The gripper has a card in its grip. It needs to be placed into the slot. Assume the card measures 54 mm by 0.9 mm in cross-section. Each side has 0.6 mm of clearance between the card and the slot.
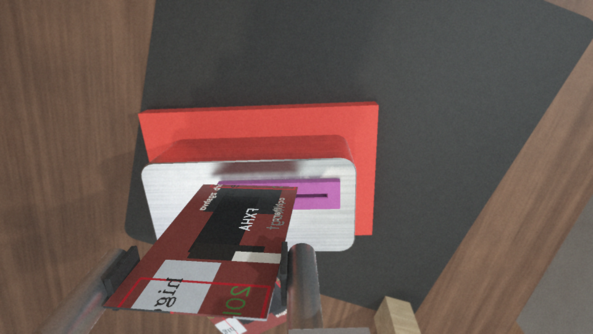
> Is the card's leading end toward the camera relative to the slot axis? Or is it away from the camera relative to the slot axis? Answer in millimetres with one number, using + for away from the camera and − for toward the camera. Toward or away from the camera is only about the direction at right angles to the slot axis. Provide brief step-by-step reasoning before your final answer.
Tip at (249, 186), slot at (278, 196)
Gap along the axis ≈ 3.2 mm
Pushed straight in, it lands at (250, 183)
Its miss has a component of 4.5 px toward the camera
Scale that way ≈ 1.56 px/mm
Offset = 4.5 / 1.56 = 2.9 mm
So: -2.9
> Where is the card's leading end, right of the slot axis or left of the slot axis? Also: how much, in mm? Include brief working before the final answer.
Tip at (249, 186), slot at (278, 196)
Gap along the axis ≈ 3.2 mm
Pushed straight in, it lands at (250, 183)
Its miss has a component of 30.5 px left
Scale that way ≈ 1.76 px/mm
Offset = 30.5 / 1.76 = 17.3 mm
So: left, 17.3 mm
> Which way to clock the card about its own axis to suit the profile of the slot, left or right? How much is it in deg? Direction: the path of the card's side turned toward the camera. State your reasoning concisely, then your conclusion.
Across its tip, its midline runs from (205, 184) to (295, 187)
Matched to the slot, that would run from (206, 185) to (295, 186)
So it's rolled about 1° right
So: left, 1 degree
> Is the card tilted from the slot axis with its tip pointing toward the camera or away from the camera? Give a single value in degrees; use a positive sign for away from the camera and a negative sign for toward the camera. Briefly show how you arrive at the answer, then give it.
Tip at (249, 186)
50 mm back along its center line: (220, 242)
If it were straight, that would be at (227, 238)
The difference has a component of 5.7 px away from the camera
At about 1.98 px/mm, that's 5.7 / 1.98 = 2.9 mm
Its tail end leans asin(2.9 / 50) = 3° that way, so its tip points toward the camera
So: -3
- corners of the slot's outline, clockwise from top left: (231, 196), (326, 194), (326, 197), (231, 199)
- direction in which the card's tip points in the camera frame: [0.12, -0.41, 0.90]
